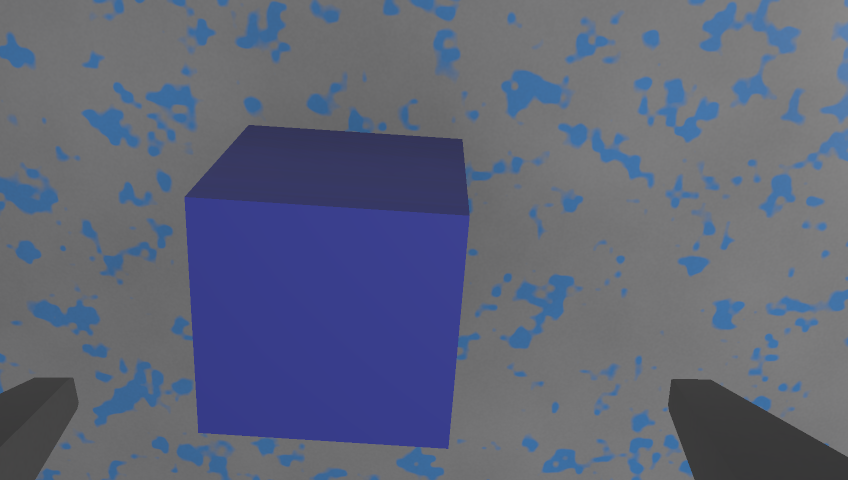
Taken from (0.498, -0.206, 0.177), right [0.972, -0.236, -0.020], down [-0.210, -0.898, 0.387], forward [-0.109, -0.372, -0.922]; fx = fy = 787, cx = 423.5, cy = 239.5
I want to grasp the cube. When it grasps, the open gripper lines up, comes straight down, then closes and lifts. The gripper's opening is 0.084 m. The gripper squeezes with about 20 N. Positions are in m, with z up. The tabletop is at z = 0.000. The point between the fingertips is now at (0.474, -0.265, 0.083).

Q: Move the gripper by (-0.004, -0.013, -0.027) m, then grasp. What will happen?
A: The fingers miss it, and close on air.

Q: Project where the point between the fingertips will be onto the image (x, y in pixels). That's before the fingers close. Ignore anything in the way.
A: (379, 370)

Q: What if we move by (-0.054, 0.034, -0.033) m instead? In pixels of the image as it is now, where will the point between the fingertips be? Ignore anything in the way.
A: (29, 178)

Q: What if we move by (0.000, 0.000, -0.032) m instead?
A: (385, 289)

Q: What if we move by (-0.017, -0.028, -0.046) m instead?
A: (347, 393)

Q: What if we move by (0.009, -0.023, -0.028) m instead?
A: (463, 400)

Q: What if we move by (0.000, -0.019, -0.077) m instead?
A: (417, 276)

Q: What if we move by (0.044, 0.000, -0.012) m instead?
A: (663, 291)
